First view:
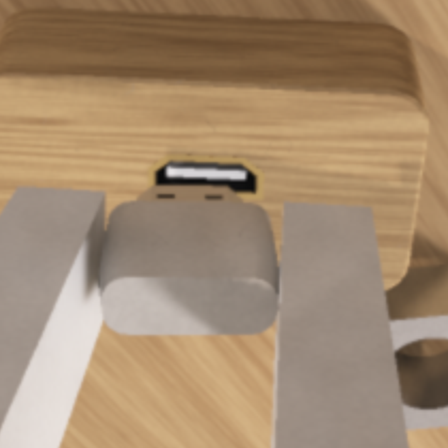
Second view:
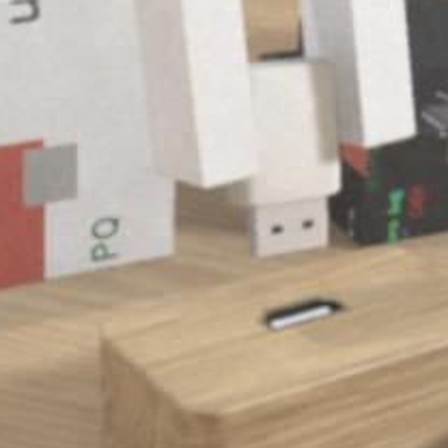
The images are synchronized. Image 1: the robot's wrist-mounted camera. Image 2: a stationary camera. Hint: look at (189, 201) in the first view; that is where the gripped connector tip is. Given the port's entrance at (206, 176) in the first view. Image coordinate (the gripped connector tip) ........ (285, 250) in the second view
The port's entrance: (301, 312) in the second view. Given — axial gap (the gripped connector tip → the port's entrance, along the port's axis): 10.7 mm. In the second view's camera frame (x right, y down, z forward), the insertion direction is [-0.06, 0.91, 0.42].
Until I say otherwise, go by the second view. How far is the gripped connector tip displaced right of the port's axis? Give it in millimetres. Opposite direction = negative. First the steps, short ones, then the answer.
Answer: Tip at (285, 250), port at (301, 312)
Gap along the axis ≈ 10.7 mm
Pushed straight in, it lands at (283, 307)
Its miss has a component of 18.3 px left
Scale that way ≈ 5.91 px/mm
Offset = 18.3 / 5.91 = 3.1 mm
So: -3.1
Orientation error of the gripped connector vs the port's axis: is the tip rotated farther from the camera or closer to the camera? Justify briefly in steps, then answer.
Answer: If it were straight, the gripped connector would be seen about 64° from end-on
It's seen about 77° from end-on
Its tail end leans 77 - 64 = 13° farther from the camera, so its tip points closer to the camera
So: Closer
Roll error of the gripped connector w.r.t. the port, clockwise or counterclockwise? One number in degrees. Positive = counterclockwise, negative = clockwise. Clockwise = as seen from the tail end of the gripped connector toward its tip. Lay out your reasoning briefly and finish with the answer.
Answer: Across its tip, its midline runs from (250, 256) to (320, 243)
Matched to the port, that would run from (250, 256) to (320, 243)
So it's rolled about 0°
So: 0
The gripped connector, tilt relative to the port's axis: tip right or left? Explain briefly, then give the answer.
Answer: Tip at (285, 250)
30 mm back along its center line: (280, 70)
If it were straight, that would be at (293, 81)
The difference has a component of 14.3 px left
At about 6.17 px/mm, that's 14.3 / 6.17 = 2.3 mm
Its tail end leans asin(2.3 / 30) = 4° that way, so its tip points right
So: Right
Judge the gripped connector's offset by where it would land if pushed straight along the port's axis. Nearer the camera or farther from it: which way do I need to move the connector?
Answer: Nearer the camera.
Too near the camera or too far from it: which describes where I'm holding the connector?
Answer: Too far from it.
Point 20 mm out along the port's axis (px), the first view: (196, 263)
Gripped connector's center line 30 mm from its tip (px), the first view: (190, 301)
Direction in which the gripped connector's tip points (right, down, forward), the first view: [-0.06, -0.39, 0.92]
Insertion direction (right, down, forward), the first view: [0.02, -0.59, 0.81]
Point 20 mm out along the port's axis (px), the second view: (306, 204)
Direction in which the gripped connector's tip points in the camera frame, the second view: [0.02, 0.98, 0.20]
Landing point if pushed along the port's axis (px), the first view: (195, 157)
